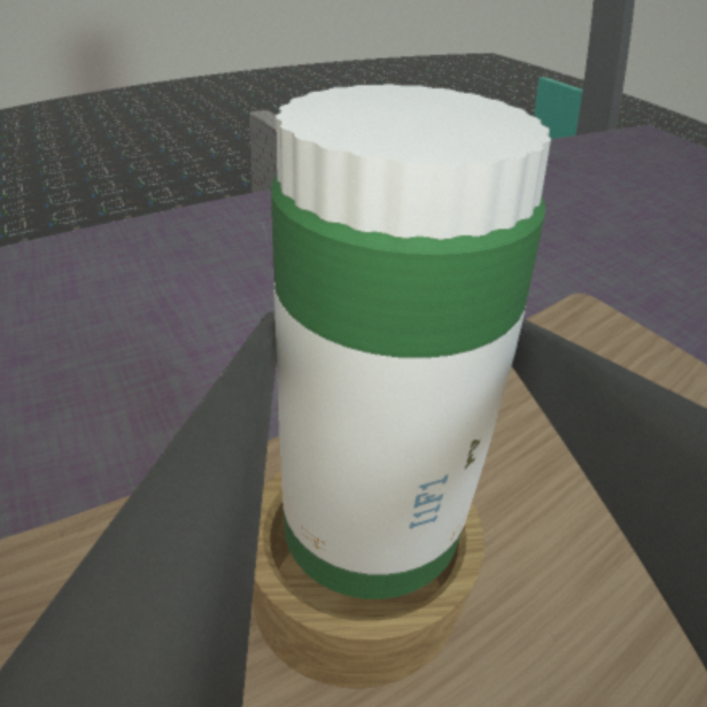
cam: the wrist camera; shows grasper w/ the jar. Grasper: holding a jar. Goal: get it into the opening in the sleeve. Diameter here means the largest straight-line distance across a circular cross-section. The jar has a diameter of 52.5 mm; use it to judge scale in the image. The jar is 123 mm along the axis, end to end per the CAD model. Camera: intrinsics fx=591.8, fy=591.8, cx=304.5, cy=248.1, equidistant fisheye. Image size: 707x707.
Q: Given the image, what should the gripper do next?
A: It's lined up and straight, so slide it straight in.
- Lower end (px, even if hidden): (371, 527)
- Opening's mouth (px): (365, 531)
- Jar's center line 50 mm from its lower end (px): (386, 413)
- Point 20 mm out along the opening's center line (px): (370, 492)
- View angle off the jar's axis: 34.4 degrees
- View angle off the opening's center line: 34.3 degrees
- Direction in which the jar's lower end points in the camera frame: [0.00, 0.88, 0.48]
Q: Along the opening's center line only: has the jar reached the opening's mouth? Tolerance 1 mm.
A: Yes
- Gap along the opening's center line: 0.3 mm
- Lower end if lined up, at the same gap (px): (365, 531)
